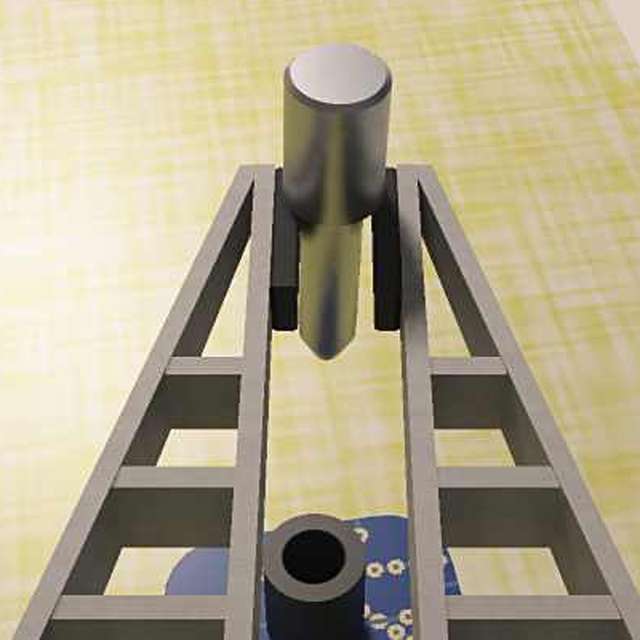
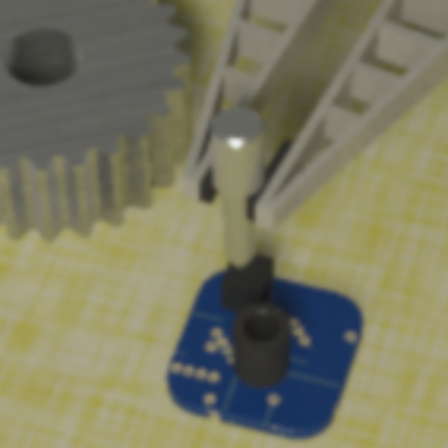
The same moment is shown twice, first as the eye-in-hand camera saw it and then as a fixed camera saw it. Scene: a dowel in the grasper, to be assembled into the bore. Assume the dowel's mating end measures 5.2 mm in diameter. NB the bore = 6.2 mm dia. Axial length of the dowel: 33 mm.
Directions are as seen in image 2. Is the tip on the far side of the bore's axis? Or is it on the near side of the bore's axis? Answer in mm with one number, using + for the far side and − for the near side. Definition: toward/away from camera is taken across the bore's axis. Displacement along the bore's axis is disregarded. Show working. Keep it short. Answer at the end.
Image 2: tip at (240, 262), bore at (261, 326)
Image 1: tip at (326, 350), bore at (314, 556)
Let g be the gap along the axis, d the offset away from image 2's camera, and s the offset to the right in image 2
s ≈ -3.6 mm
In image 2 it looks 10.6 mm out along the axis: 0.58 g + 0.81 d + 0.01 s = 10.6
In image 1 it looks 18.1 mm out along the axis: 0.56 g - 0.75 d - 0.35 s = 18.1
Solving: g = 24.3 mm, d = -4.3 mm
Answer: -4.3
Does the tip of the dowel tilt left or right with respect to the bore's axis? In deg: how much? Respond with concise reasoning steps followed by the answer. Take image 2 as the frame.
Tip at (240, 262)
30 mm back along its center line: (237, 136)
If it were straight, that would be at (239, 143)
The difference has a component of 1.8 px left
At about 6.56 px/mm, that's 1.8 / 6.56 = 0.3 mm
Its upper end leans asin(0.3 / 30) = 1° that way, so its tip points right
Answer: right, 1°
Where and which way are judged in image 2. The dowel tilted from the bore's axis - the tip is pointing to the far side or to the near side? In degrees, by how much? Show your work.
If it were straight, the dowel would be seen about 37° from end-on
It's seen about 40° from end-on
Its upper end leans 40 - 37 = 3° to the far side, so its tip points to the near side
Answer: near side, 3°
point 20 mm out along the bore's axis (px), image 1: (311, 428)
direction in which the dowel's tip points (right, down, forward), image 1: [-0.03, 0.71, 0.71]
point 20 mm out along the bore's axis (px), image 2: (262, 257)
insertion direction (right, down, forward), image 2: [0.02, 0.57, 0.82]
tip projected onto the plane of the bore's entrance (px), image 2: (240, 346)
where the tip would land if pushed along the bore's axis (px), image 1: (327, 511)
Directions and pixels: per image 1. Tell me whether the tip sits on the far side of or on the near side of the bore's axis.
far side
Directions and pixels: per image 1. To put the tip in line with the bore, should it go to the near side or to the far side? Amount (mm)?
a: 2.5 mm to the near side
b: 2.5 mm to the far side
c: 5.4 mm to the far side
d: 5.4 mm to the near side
d
